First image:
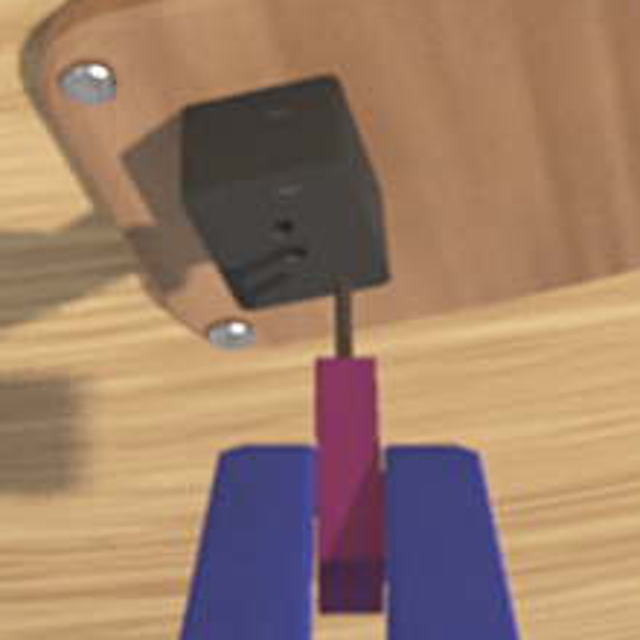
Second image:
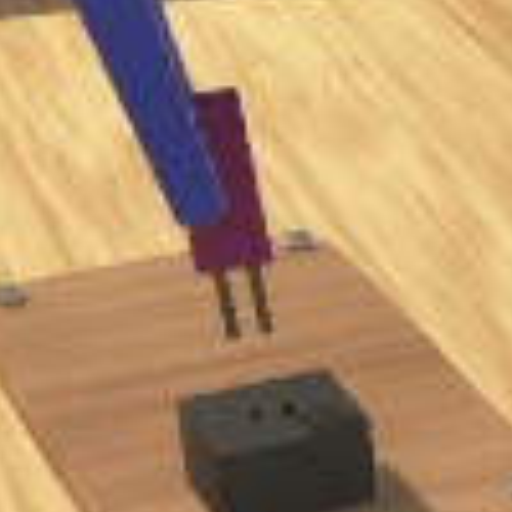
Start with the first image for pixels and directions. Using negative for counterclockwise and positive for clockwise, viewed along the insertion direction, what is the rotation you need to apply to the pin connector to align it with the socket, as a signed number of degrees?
-15°

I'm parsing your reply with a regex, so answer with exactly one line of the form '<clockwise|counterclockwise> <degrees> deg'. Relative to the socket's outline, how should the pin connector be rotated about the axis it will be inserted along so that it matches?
counterclockwise 15 deg

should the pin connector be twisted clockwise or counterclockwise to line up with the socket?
counterclockwise

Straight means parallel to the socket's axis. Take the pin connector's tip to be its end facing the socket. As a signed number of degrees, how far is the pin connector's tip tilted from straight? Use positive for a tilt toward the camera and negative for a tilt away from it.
-6°

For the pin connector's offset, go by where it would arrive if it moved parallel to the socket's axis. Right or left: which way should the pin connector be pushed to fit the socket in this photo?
It should be pushed to the left.

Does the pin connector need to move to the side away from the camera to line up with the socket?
Yes

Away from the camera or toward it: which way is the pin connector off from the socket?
toward

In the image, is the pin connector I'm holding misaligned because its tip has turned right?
Yes

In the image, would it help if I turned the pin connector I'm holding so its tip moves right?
No

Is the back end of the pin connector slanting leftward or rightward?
It slants leftward.
